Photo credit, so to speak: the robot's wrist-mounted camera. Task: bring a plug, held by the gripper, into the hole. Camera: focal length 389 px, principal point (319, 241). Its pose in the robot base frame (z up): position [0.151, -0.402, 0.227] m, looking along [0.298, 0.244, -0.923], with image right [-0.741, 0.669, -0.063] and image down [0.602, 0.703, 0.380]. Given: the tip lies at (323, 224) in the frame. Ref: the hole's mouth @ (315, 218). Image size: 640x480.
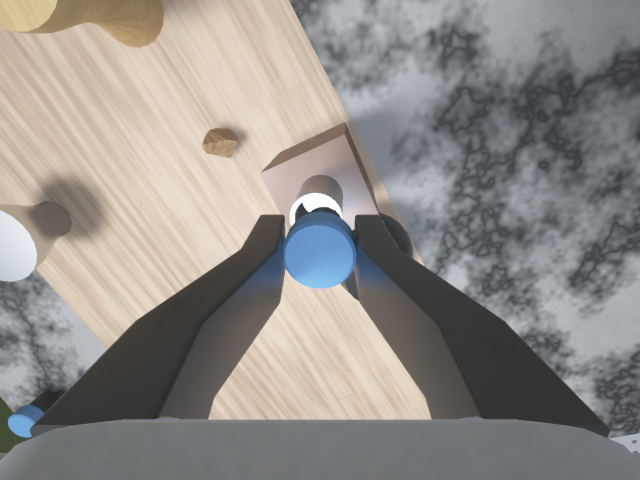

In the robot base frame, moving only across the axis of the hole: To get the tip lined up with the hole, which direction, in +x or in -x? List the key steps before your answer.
Move right ≈ -3.3 mm, along [-0.61, 0.79, 0.00]
Move away from the camera ≈ -0.4 mm, along [0.79, 0.61, 0.00]
x: -3.3 × -0.61 + -0.4 × 0.79 = 1.7 mm
Answer: +x
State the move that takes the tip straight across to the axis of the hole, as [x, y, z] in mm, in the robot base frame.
[1.8, -2.9, 0.0]
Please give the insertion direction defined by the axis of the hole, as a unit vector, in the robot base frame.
[0.00, 0.00, -1.00]
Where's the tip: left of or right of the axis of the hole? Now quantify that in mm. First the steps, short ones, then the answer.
Tip at (323, 224), hole at (315, 218)
Gap along the axis ≈ 4.2 mm
Pushed straight in, it lands at (324, 221)
Its miss has a component of 8.8 px right
Scale that way ≈ 2.63 px/mm
Offset = 8.8 / 2.63 = 3.3 mm
Answer: right, 3.3 mm
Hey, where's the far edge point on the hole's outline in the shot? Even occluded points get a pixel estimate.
(312, 238)
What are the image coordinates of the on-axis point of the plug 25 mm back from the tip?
(319, 252)
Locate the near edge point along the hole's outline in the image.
(319, 198)
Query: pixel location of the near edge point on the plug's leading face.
(327, 206)
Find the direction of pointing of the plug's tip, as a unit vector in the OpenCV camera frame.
[0.06, -0.38, 0.92]
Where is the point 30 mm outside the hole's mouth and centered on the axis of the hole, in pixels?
(308, 250)
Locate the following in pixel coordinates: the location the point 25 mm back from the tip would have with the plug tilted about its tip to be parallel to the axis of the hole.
(319, 252)
